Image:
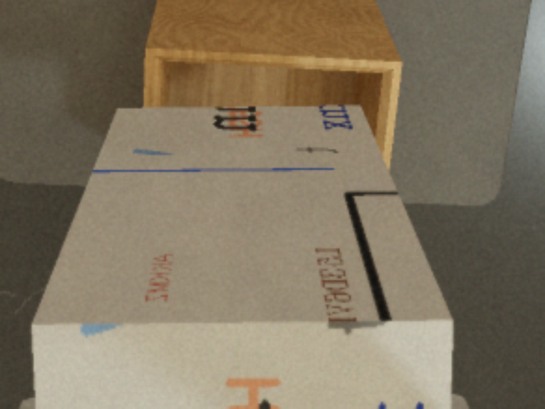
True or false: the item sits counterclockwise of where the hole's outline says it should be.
True.

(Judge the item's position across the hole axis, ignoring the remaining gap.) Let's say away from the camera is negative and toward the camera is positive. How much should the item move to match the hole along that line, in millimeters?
-2.6 mm

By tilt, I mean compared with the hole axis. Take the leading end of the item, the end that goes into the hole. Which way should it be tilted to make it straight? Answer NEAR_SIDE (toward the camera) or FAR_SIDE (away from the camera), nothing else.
NEAR_SIDE

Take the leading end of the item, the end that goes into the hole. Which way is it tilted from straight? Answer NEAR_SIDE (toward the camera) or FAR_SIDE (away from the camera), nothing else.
FAR_SIDE

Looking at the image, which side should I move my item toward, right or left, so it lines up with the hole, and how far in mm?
Right, 6.2 mm

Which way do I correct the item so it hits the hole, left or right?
right
